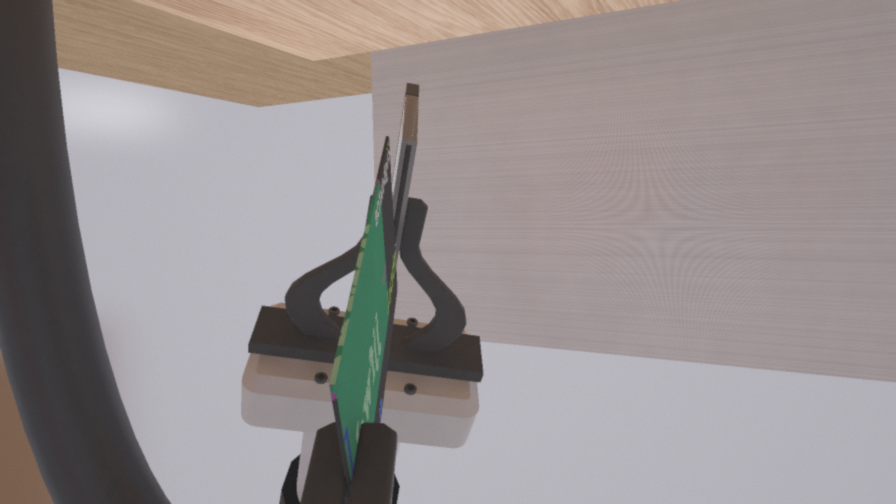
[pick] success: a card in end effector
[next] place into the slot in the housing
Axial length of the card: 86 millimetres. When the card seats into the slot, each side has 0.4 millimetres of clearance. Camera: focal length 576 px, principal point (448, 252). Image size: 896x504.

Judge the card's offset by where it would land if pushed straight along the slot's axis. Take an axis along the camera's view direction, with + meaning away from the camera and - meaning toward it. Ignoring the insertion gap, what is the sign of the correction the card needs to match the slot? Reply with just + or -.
+

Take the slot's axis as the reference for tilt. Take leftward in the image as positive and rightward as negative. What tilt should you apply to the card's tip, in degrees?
2.3°

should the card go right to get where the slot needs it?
yes

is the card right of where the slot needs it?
no

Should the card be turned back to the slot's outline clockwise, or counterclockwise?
clockwise
